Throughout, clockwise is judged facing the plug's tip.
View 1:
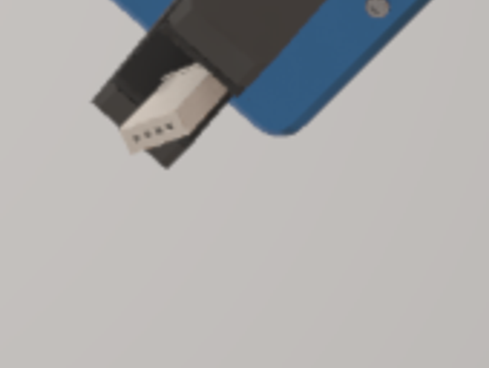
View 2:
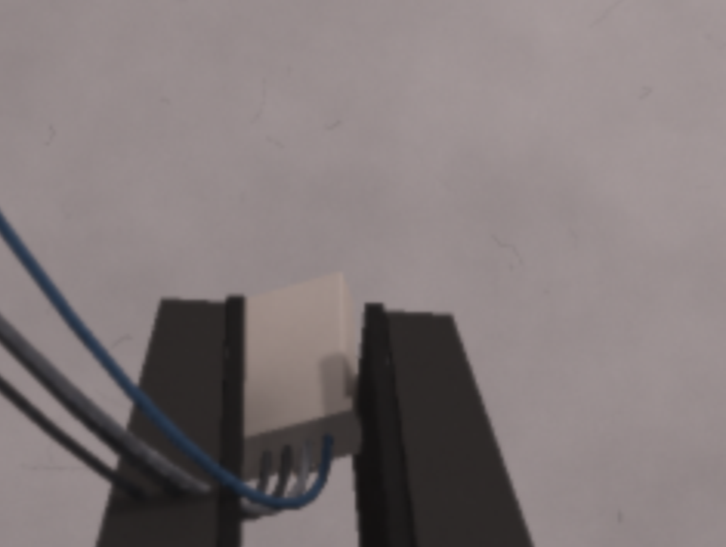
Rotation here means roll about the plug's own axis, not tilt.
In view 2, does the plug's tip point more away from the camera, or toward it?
Away

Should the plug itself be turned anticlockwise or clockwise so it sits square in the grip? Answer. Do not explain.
Anticlockwise

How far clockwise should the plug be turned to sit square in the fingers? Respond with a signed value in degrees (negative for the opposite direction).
-23
